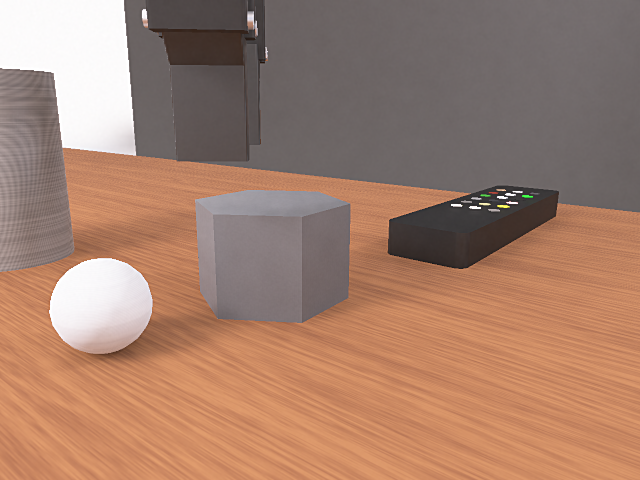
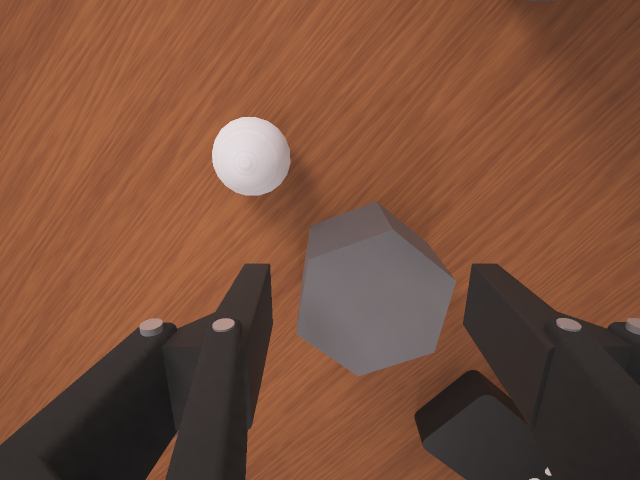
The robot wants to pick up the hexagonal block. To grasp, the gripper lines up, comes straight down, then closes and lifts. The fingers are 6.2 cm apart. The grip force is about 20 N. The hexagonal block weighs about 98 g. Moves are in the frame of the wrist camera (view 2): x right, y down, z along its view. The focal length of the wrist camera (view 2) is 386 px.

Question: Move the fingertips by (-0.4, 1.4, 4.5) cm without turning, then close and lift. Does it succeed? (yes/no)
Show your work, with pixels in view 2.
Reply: Open fingertips: (274, 312) and (417, 312)
Their height above the table: 2.4 cm
Way in: a finger hits the hexagonal block at (431, 310).
Answer: no

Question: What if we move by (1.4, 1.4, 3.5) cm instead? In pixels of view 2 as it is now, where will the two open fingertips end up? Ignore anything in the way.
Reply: (316, 316) and (468, 316)

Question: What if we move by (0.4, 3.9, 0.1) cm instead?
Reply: (283, 416) and (477, 415)

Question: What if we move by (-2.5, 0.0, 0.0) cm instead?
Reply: (192, 294) and (388, 294)
